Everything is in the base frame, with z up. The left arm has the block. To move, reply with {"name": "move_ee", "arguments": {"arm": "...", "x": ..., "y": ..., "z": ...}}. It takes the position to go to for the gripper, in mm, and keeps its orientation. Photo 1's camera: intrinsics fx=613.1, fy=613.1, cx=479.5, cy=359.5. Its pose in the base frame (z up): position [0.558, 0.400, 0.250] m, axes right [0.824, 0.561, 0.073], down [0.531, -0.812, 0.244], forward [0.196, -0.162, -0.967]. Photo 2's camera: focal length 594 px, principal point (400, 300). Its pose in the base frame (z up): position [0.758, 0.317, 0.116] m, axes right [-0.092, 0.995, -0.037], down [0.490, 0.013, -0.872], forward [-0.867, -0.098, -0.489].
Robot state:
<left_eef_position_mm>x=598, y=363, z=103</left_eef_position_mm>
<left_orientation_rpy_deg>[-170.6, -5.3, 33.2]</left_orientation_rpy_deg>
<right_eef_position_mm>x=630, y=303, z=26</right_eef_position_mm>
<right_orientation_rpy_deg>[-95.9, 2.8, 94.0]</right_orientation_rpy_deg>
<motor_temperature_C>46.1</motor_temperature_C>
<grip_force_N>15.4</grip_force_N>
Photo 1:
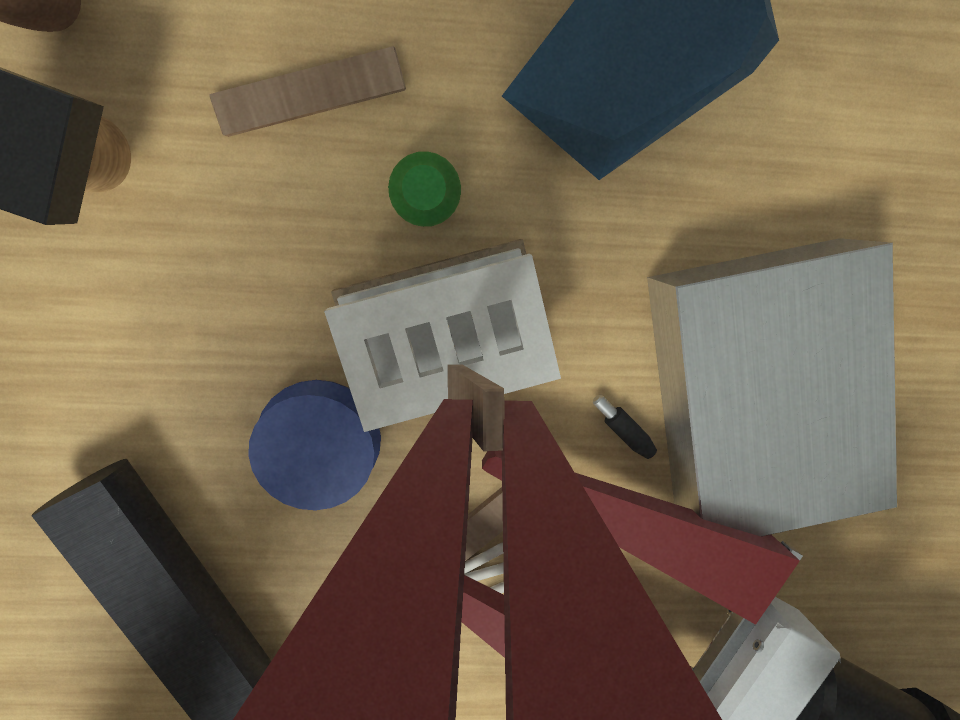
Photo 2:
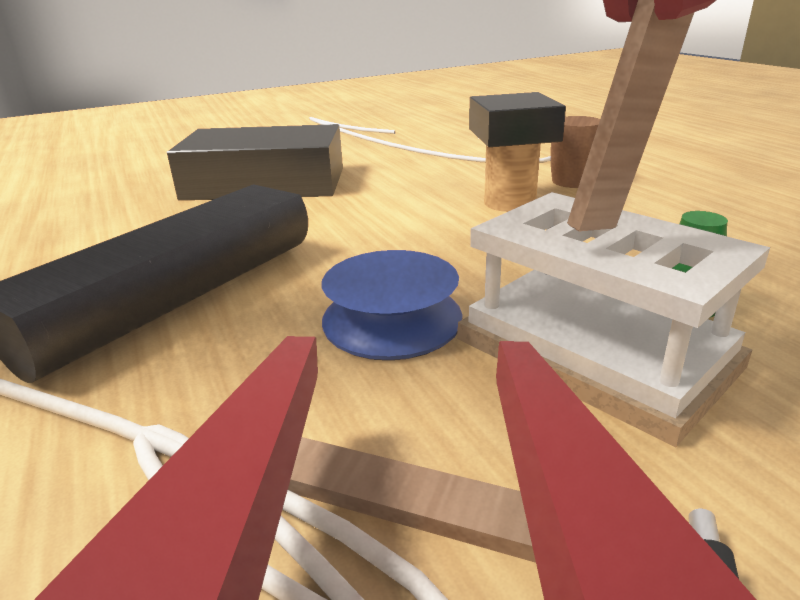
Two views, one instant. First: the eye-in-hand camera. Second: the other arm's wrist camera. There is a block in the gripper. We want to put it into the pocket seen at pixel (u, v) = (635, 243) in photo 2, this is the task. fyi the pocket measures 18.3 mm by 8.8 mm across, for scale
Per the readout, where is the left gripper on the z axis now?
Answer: 103 mm

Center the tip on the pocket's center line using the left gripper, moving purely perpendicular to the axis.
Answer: {"name": "move_ee", "arguments": {"arm": "left", "x": 593, "y": 377, "z": 103}}

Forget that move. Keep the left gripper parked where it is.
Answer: {"name": "move_ee", "arguments": {"arm": "left", "x": 598, "y": 363, "z": 103}}
